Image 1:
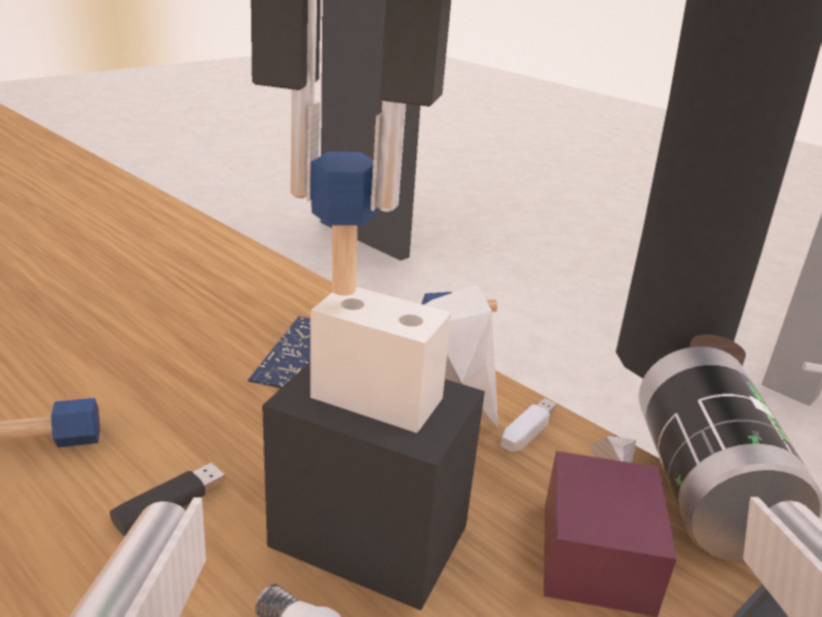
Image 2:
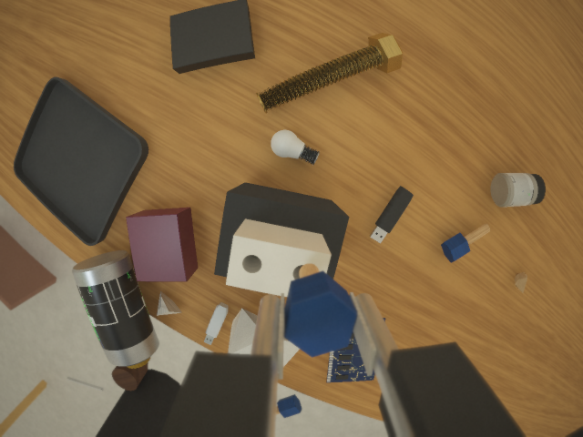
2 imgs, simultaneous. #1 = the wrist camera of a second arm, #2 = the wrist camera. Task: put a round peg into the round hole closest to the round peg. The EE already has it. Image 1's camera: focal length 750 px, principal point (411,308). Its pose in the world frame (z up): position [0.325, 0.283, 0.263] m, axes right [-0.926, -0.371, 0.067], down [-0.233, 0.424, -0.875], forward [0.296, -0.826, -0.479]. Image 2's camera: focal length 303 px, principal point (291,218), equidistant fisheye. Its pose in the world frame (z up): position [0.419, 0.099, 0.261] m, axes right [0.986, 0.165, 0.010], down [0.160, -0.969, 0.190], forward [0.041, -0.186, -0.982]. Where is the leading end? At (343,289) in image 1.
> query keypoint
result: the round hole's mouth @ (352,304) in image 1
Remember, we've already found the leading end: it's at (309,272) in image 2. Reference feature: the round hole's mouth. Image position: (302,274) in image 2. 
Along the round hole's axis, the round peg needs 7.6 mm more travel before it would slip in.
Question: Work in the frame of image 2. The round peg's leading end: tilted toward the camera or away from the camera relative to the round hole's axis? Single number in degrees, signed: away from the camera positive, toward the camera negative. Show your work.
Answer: Leading end at (309,272)
50 mm back along its center line: (320,323)
If it were straight, that would be at (319,329)
The difference has a component of 5.2 px toward the camera
At about 2.65 px/mm, that's 5.2 / 2.65 = 2.0 mm
Its tail end leans asin(2.0 / 50) = 2° that way, so its leading end points away from the camera
So: 2
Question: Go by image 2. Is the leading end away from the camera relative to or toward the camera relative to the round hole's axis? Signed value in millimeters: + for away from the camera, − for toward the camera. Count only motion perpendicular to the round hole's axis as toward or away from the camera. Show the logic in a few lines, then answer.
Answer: Image 2: leading end at (309,272), round hole at (302,274)
Image 1: leading end at (343,289), round hole at (352,304)
Let g be the gap along the axis, d the offset away from image 2's camera, and s the offset to the right in image 2
s ≈ 3.2 mm
In image 2 it looks -0.2 mm out along the axis: 0.37 g + 0.93 d - 0.03 s = -0.2
In image 1 it looks 5.4 mm out along the axis: 0.88 g + 0.47 d + 0.05 s = 5.4
Solving: g = 7.6 mm, d = -3.2 mm
So: -3.2
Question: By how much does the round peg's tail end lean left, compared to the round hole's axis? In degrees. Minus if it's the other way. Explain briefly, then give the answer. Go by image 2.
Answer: Leading end at (309,272)
50 mm back along its center line: (320,323)
If it were straight, that would be at (319,329)
The difference has a component of 1.9 px right
At about 3.19 px/mm, that's 1.9 / 3.19 = 0.6 mm
Its tail end leans asin(0.6 / 50) = 1° that way, so its leading end points left
So: -1
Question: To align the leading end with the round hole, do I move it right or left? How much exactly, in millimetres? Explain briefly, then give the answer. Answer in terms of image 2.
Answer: Leading end at (309,272), round hole at (302,274)
Gap along the axis ≈ 7.6 mm
Pushed straight in, it lands at (308,267)
Its miss has a component of 6.4 px right
Scale that way ≈ 2.03 px/mm
Offset = 6.4 / 2.03 = 3.2 mm
So: left, 3.2 mm
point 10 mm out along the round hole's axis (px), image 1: (353,281)
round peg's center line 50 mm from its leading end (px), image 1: (344,166)
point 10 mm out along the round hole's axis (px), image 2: (303,281)
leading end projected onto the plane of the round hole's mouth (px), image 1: (343,307)
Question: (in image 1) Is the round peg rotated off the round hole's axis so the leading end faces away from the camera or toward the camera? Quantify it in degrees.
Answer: away, 2°
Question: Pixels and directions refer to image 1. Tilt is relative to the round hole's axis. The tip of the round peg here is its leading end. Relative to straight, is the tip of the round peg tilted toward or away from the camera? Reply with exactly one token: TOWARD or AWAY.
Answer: AWAY
